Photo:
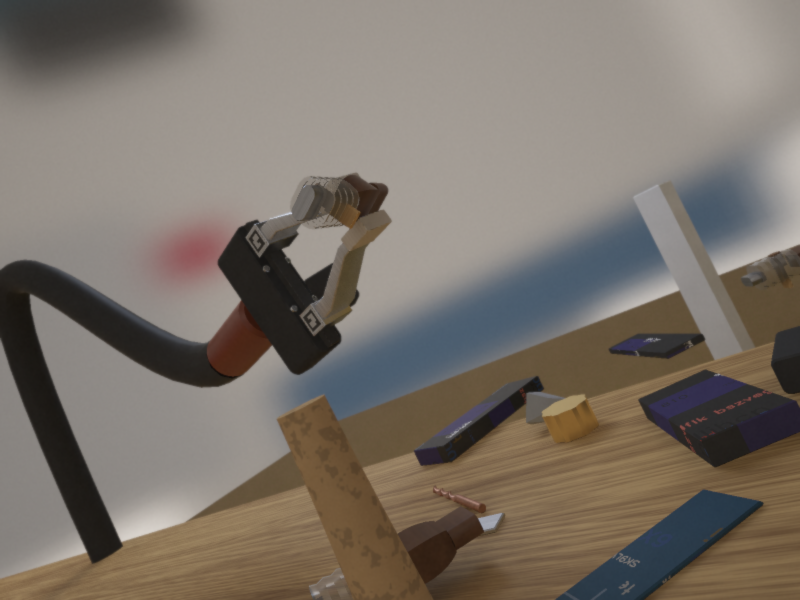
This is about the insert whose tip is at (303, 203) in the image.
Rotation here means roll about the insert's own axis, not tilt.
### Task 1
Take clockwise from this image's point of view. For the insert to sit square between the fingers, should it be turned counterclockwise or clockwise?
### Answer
Clockwise
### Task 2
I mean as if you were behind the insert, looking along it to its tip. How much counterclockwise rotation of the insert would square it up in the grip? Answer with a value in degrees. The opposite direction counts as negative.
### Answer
19
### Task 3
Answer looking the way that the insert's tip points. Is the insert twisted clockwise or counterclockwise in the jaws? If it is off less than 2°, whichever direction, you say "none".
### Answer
Clockwise
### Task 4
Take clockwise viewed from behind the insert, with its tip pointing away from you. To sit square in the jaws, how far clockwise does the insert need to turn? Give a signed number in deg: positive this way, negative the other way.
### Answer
-19
